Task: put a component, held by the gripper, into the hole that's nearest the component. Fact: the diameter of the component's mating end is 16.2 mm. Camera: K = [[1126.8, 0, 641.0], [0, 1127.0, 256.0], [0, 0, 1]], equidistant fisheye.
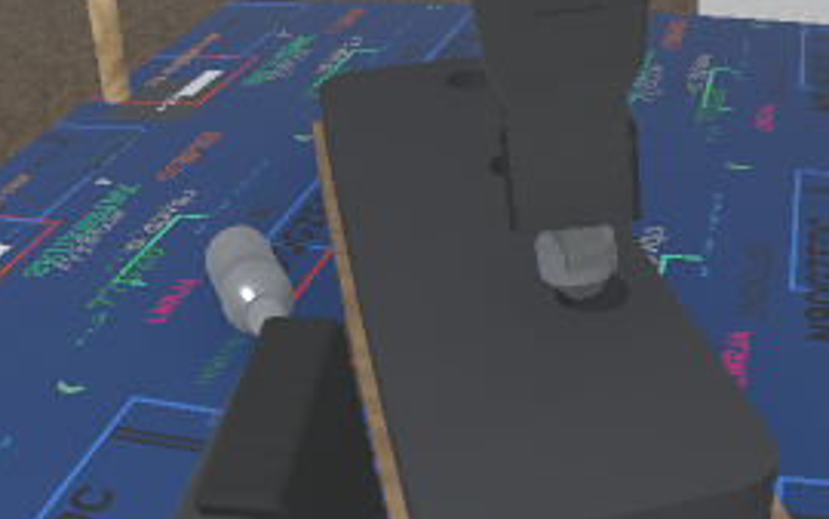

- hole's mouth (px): (592, 291)
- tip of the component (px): (582, 290)
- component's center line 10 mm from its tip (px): (576, 248)
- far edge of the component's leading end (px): (582, 283)
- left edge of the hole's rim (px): (554, 292)
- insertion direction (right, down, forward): [-0.01, 0.87, 0.50]
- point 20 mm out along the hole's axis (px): (591, 208)
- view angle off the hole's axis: 58.5°
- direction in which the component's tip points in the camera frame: [0.11, 0.88, 0.46]
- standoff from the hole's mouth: 2 mm
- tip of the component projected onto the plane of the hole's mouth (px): (582, 299)
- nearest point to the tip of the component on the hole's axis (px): (592, 283)
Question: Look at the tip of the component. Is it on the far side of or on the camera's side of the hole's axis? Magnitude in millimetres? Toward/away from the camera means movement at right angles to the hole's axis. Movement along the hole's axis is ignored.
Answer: 3 mm to the camera's side
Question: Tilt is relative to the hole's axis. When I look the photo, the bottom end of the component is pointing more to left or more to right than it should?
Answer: right
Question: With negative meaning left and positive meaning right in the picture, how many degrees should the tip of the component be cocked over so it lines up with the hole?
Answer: -7.1°
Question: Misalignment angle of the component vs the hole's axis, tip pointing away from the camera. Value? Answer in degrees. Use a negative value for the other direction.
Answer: -2.3
